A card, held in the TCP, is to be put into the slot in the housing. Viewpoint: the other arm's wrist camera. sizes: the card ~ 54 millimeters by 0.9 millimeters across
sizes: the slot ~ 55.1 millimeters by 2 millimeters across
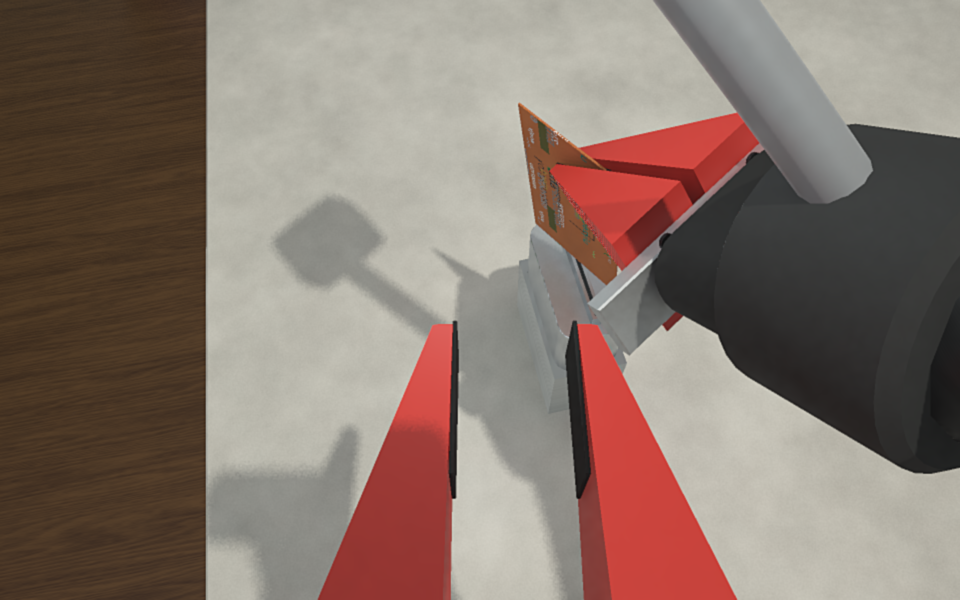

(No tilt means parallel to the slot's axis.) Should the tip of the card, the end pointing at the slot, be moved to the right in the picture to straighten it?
No

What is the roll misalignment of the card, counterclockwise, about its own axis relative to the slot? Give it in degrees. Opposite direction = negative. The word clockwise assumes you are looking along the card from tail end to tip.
28

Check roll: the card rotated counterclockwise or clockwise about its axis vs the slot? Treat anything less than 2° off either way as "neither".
counterclockwise

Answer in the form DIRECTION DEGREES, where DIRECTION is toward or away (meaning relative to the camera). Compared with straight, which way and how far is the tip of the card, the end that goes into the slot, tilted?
away 4

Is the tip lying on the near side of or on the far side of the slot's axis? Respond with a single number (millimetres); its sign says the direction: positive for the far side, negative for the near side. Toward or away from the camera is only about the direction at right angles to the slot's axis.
1

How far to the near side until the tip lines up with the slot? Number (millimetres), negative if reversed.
1

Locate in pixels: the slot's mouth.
(580, 266)

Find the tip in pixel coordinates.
(574, 256)

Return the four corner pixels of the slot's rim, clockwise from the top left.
(562, 222), (566, 221), (598, 314), (594, 315)

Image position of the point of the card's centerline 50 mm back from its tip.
(570, 196)

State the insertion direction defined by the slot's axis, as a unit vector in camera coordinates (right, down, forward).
[0.03, 0.48, 0.88]

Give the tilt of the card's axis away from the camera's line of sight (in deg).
29°

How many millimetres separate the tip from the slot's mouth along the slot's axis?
7 mm

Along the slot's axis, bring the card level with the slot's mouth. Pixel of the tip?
(572, 263)
